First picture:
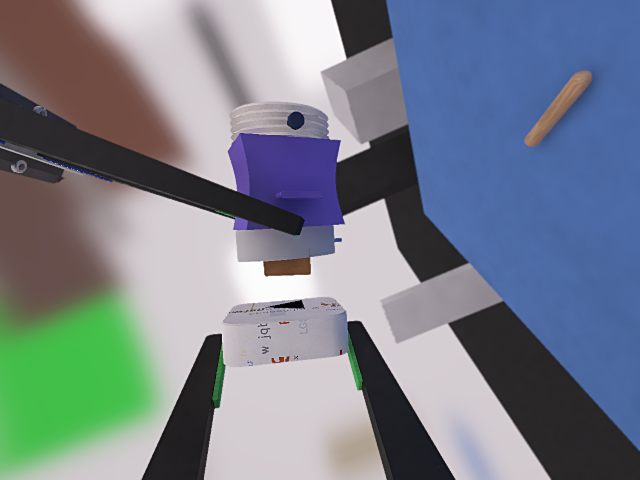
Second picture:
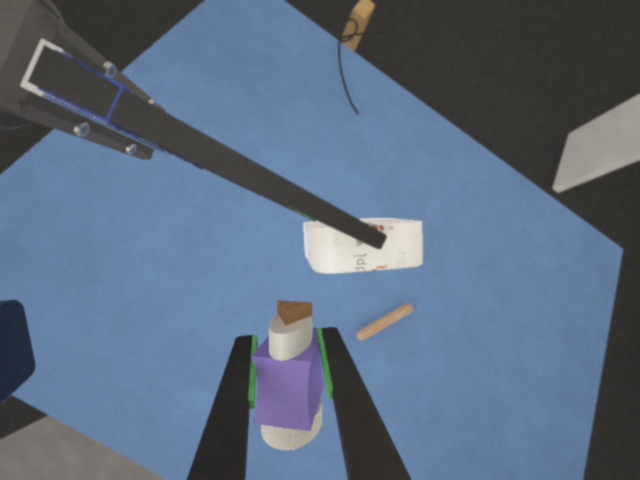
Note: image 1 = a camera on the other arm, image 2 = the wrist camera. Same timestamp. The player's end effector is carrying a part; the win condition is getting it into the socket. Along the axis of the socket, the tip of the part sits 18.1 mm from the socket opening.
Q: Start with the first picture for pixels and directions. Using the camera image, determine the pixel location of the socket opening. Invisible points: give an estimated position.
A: x=290, y=305

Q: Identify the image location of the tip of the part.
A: x=290, y=273

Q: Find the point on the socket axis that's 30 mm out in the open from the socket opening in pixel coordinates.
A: x=286, y=240

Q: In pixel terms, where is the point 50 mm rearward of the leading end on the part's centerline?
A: x=281, y=130

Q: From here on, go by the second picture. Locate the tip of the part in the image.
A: x=291, y=304

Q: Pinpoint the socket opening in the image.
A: x=368, y=257

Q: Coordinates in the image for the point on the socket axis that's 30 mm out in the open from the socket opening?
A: x=370, y=322

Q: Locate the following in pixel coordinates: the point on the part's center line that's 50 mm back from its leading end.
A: x=292, y=412

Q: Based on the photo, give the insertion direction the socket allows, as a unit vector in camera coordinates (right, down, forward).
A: [-0.05, -0.99, -0.11]

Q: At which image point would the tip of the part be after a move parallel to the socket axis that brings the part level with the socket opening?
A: x=289, y=262

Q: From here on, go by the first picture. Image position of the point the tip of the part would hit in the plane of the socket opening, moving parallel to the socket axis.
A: x=293, y=324

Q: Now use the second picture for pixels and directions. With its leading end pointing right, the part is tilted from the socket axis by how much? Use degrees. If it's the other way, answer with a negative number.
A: 3

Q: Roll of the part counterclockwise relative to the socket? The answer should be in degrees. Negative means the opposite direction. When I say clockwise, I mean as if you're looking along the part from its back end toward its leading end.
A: 18

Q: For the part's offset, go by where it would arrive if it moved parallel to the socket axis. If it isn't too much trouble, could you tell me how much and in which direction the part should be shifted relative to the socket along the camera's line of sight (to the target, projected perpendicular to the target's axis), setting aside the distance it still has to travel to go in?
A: 5.2 mm away from the camera

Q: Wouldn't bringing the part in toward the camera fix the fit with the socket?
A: No

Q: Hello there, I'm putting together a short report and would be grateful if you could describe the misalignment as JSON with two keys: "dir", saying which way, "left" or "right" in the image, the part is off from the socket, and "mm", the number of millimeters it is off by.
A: {"dir": "left", "mm": 34.3}
